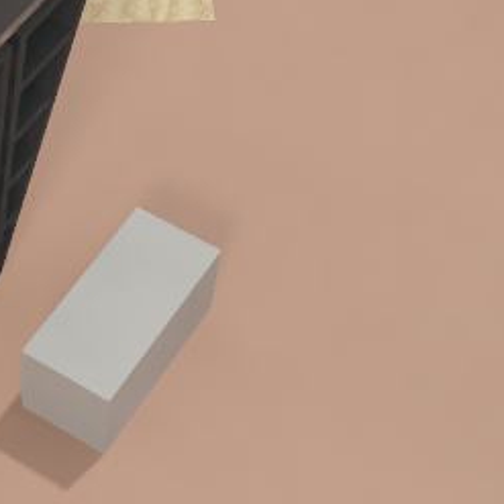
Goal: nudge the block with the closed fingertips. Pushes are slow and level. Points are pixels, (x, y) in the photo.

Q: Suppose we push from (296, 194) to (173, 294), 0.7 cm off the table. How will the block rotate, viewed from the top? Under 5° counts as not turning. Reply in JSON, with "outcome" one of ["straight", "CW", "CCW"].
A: {"outcome": "straight"}
